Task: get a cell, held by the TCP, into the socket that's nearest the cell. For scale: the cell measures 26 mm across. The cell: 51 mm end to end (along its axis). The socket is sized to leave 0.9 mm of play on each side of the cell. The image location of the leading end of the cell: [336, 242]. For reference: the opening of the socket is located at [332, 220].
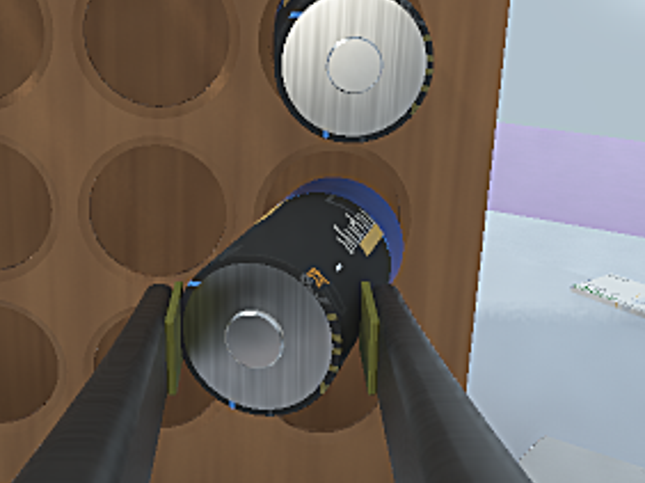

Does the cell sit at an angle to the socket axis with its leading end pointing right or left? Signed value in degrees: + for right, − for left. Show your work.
Leading end at [336, 242]
50 mm back along its center line: [256, 337]
If it were straight, that would be at [357, 349]
The difference has a component of 97.6 px left
At about 6.77 px/mm, that's 97.6 / 6.77 = 14.4 mm
Its rear end leans asin(14.4 / 50) = 17° that way, so its leading end points right
=> +17

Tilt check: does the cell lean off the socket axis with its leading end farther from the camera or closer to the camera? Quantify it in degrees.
4° farther

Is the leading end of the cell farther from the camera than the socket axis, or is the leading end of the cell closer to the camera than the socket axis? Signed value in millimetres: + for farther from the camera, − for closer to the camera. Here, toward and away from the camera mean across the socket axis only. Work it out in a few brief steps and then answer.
Leading end at [336, 242], socket at [332, 220]
Gap along the axis ≈ 9.9 mm
Pushed straight in, it lands at [334, 227]
Its miss has a component of 7.6 px farther from the camera
Scale that way ≈ 4.75 px/mm
Offset = 7.6 / 4.75 = 1.6 mm
=> +1.6
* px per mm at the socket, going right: 5.0
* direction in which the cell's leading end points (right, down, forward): [0.30, -0.32, 0.90]
